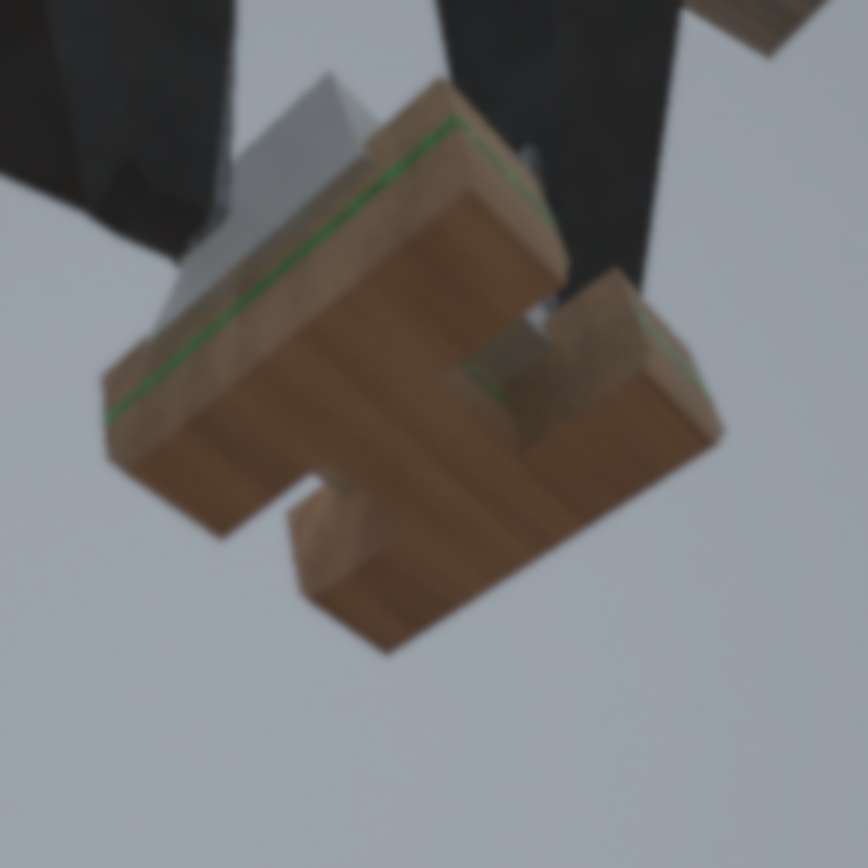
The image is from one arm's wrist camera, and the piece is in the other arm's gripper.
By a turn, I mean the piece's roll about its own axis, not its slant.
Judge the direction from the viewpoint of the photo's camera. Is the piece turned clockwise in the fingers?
yes
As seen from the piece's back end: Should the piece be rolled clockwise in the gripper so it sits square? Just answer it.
yes
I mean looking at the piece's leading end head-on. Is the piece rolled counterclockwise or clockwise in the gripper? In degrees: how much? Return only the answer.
clockwise, 18°
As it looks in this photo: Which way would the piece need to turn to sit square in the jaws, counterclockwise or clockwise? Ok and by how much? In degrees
counterclockwise, 18°
